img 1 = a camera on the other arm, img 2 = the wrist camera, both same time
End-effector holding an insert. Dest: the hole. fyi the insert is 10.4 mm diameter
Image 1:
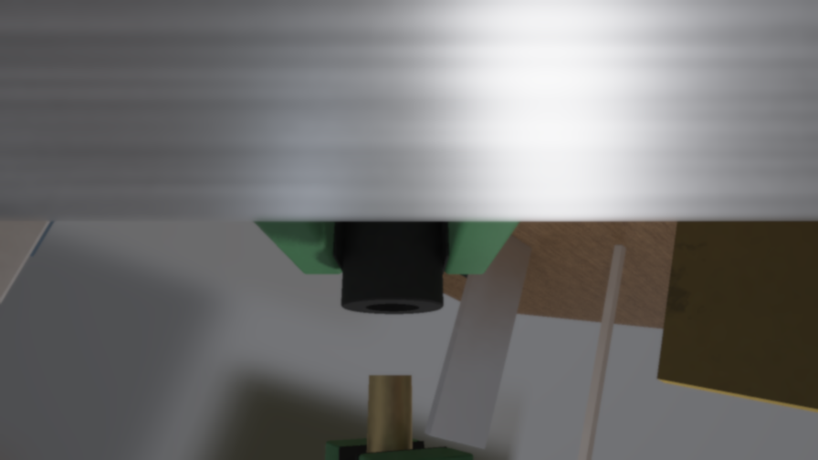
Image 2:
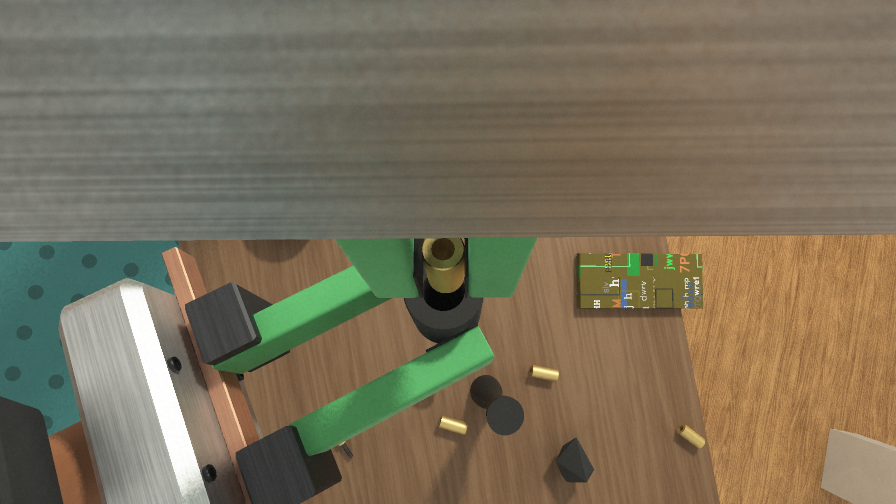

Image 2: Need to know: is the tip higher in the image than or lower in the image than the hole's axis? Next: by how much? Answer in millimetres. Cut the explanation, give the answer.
Higher, 0.2 mm
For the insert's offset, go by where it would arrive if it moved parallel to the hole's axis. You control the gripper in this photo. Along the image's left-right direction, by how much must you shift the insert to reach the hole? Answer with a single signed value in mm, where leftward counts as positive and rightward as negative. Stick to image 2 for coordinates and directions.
+1.3 mm
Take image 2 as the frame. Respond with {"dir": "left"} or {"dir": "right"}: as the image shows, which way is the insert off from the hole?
{"dir": "right"}
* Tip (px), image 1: [390, 375]
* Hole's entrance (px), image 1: [392, 307]
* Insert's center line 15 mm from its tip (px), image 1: [389, 443]
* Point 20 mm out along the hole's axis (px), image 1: [391, 392]
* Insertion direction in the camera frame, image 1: [0.00, -0.95, 0.31]
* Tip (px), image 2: [445, 275]
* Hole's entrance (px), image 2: [443, 289]
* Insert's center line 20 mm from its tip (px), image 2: [443, 253]
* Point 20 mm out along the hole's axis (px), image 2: [441, 272]
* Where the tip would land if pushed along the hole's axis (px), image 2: [447, 289]
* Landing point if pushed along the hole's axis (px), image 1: [391, 308]
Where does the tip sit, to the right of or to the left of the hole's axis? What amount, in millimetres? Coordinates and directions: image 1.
Left, 0.3 mm
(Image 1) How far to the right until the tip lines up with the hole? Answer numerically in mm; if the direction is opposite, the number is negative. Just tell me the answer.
0.3
